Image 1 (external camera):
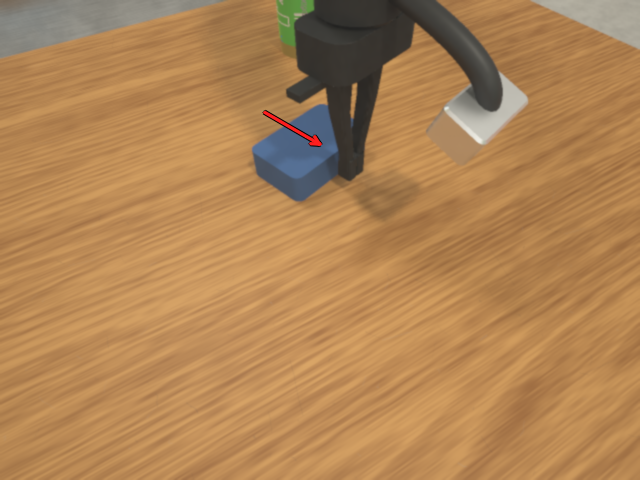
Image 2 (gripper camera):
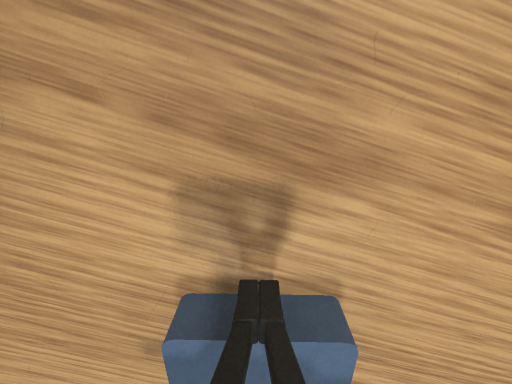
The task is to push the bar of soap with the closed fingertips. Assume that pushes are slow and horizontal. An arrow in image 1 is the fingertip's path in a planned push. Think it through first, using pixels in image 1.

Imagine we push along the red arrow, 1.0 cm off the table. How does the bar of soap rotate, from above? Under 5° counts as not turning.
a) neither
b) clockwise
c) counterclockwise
Center of mass: (310, 150)
Path: (264, 112) to (319, 144)
Looking along the push, its line passes 1.4 cm left of the center of mass.
Pushing on the left turns it clockwise.
Answer: b
